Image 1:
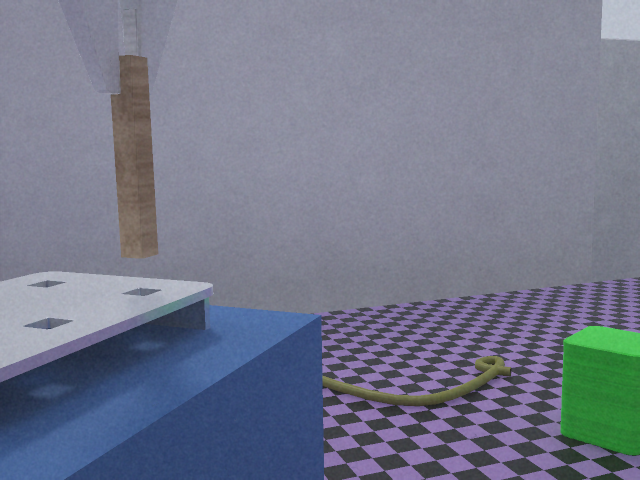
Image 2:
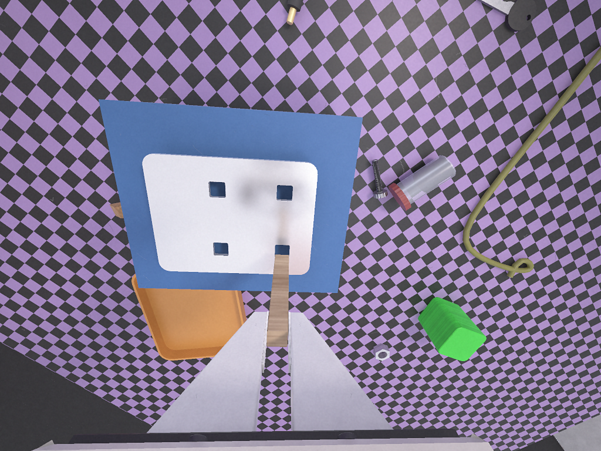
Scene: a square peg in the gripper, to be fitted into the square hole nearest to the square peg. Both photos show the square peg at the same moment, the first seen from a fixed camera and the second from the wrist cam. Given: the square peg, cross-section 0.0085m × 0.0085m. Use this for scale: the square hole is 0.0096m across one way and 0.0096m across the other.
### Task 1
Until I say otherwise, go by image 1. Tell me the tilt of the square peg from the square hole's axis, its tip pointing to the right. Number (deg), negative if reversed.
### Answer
0

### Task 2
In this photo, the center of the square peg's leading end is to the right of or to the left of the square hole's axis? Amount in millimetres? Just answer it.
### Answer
0.0 mm

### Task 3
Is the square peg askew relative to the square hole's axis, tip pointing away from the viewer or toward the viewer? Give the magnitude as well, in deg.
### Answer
0 degrees
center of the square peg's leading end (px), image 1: (140, 255)
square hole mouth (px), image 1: (142, 291)
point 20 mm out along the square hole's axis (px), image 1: (138, 229)
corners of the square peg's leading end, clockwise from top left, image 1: (120, 257), (137, 252), (159, 254), (142, 258)
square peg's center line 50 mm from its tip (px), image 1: (130, 95)
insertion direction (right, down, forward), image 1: [0.02, 0.99, 0.14]
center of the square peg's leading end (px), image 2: (281, 260)
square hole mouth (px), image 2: (282, 251)
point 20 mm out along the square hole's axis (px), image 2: (281, 268)
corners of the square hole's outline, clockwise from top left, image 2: (275, 244), (289, 245), (289, 258), (274, 257)
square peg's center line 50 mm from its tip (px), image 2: (278, 318)
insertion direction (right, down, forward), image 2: [-0.04, -0.40, 0.92]
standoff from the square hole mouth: 11.7 mm
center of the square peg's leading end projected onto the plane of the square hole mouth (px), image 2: (282, 251)
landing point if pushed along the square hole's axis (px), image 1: (142, 291)

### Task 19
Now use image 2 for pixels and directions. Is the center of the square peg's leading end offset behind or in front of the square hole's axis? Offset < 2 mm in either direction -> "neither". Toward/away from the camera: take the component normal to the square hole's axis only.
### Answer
neither
